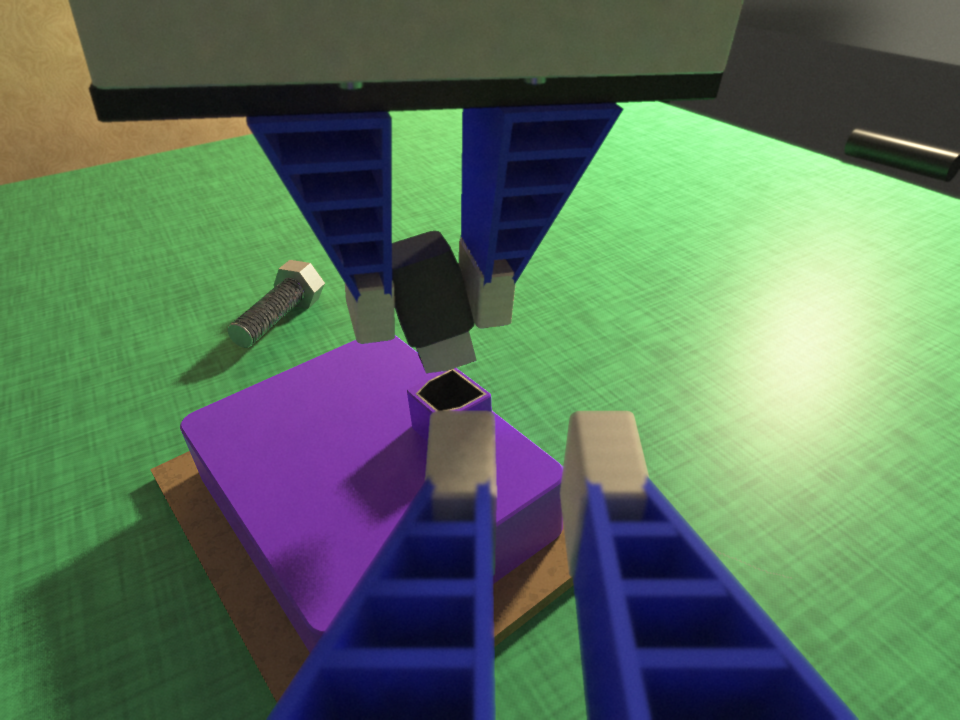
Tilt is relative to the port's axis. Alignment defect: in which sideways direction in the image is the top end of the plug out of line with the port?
Left
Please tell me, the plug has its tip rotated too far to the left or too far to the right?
Too far to the right.
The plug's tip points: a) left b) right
b
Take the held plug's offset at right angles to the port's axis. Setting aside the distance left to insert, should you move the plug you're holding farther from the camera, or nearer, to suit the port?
Farther
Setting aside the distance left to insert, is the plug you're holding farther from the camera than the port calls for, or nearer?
Nearer
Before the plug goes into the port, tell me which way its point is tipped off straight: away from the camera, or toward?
Toward
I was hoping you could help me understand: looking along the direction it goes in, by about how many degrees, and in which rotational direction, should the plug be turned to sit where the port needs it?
21° counterclockwise
